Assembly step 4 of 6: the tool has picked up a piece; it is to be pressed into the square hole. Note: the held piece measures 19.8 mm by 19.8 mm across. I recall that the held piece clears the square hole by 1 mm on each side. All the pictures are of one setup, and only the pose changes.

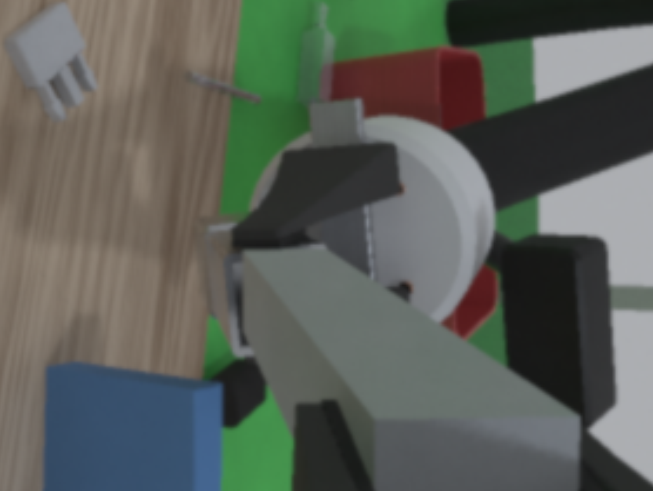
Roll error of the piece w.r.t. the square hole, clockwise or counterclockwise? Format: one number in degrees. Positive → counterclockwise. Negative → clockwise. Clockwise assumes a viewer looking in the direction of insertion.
-5.4
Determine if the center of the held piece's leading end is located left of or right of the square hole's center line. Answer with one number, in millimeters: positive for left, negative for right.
1
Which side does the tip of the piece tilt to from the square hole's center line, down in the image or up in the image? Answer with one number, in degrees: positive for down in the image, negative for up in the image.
0.4
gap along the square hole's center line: 10 mm

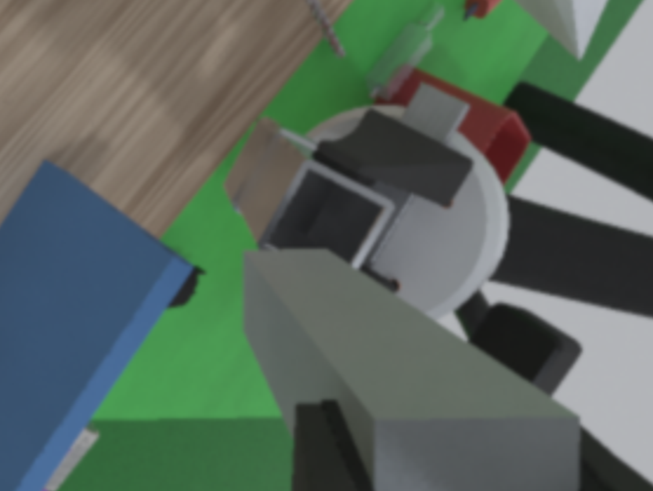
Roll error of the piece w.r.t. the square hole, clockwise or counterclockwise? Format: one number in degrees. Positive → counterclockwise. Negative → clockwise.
28.0
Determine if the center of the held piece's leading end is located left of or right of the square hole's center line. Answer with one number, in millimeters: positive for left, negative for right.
12
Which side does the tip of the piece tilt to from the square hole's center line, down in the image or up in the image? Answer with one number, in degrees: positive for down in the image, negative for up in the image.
9.3
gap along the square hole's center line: 14 mm
